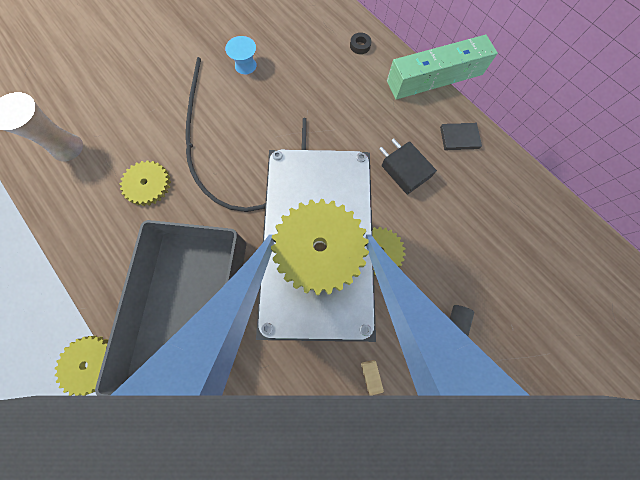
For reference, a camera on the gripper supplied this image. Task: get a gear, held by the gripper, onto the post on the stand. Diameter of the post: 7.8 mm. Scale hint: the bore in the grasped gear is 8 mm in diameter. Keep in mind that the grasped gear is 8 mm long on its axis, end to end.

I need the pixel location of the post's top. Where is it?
(319, 248)
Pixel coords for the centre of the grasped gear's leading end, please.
(319, 247)
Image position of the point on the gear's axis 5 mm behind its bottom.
(320, 245)
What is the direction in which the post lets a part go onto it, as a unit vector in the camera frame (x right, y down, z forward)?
[-0.01, 0.25, 0.97]
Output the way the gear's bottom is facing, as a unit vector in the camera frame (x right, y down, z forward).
[-0.02, 0.25, 0.97]
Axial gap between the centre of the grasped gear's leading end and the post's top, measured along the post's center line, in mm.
Unclear from nearly end-on: probably 0 to 17 mm. A look from the side would help.
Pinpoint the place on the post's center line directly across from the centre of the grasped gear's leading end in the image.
(320, 247)
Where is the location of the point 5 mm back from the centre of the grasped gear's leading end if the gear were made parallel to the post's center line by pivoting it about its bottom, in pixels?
(319, 245)
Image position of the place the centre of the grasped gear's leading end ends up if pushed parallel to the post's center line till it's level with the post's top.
(319, 248)
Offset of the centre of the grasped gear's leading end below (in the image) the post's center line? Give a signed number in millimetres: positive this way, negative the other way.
0.0
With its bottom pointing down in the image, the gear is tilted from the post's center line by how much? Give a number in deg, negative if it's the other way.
0
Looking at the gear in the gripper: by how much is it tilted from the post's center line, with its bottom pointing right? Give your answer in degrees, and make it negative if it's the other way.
0
